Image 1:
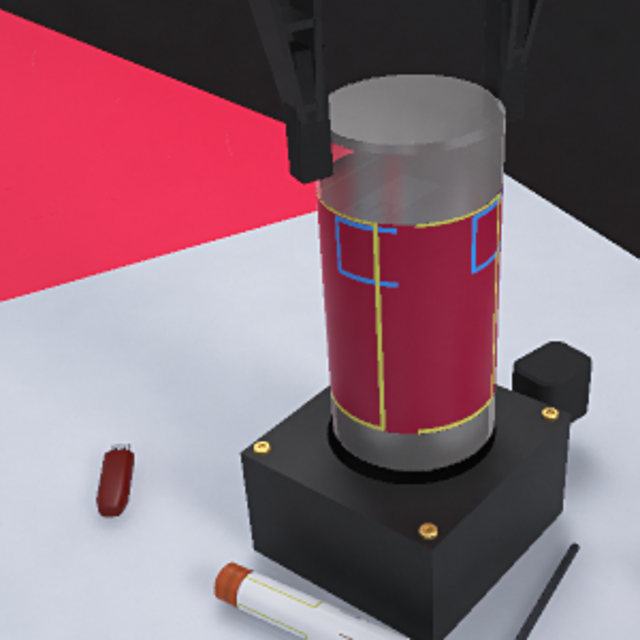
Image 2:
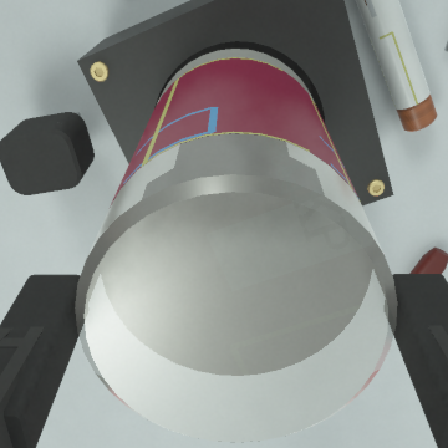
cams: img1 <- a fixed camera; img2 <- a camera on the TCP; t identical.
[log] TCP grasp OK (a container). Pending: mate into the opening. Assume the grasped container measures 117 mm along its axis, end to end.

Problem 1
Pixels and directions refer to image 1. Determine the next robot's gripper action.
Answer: It's lined up and straight, so push it straight in.
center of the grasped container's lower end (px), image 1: x=413, y=423
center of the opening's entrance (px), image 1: x=411, y=429
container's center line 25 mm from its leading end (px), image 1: x=412, y=365
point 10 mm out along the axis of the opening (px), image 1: x=410, y=406
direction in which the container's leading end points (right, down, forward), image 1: [0.05, 0.80, 0.60]
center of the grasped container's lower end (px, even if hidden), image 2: x=236, y=137
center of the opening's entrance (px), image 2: x=238, y=135
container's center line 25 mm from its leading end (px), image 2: x=236, y=161
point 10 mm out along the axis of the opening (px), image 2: x=238, y=144
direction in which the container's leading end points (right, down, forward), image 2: [0.00, -0.55, 0.84]
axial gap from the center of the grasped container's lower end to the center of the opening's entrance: 3 mm
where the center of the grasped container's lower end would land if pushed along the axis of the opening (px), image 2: x=236, y=135
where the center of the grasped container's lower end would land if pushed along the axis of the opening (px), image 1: x=413, y=428
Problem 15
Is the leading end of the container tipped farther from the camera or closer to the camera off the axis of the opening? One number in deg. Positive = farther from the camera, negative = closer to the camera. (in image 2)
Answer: 0
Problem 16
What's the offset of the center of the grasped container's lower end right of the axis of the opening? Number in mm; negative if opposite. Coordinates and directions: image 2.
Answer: -1
